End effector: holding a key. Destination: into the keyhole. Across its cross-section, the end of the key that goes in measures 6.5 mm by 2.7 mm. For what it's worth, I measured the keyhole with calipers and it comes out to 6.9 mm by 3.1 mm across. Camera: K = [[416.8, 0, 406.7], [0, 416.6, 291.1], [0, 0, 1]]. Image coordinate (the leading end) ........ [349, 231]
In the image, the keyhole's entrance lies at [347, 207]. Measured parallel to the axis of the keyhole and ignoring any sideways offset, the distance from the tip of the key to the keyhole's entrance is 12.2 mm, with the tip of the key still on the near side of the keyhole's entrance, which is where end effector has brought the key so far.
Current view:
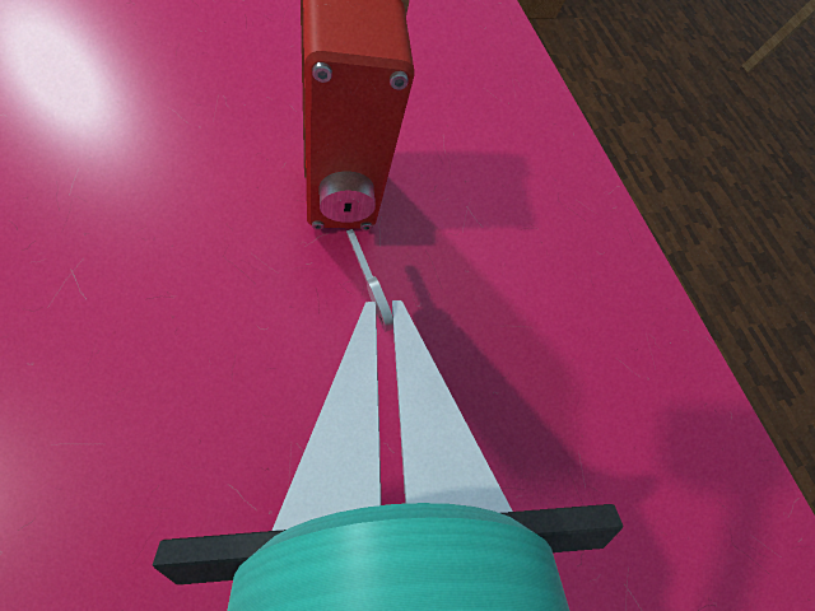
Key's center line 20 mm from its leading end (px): [366, 271]
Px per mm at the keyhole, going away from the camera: 1.3
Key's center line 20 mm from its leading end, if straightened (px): [352, 272]
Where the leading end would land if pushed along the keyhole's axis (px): [348, 207]

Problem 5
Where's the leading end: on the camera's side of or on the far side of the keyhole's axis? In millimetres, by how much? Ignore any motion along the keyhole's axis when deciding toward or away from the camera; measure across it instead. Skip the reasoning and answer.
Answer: 0.1 mm to the camera's side

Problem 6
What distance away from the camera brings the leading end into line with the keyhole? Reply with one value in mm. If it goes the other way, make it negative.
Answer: +0.1

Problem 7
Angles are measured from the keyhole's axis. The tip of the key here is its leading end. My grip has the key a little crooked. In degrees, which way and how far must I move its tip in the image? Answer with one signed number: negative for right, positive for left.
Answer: -17.0°

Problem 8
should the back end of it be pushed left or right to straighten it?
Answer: left

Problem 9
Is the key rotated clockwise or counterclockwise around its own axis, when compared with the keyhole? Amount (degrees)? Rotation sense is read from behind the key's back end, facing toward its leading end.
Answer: Can't tell exactly from this view: probably between 11.0 degrees clockwise and 24.0 degrees counterclockwise. A closer look or another angle would help.
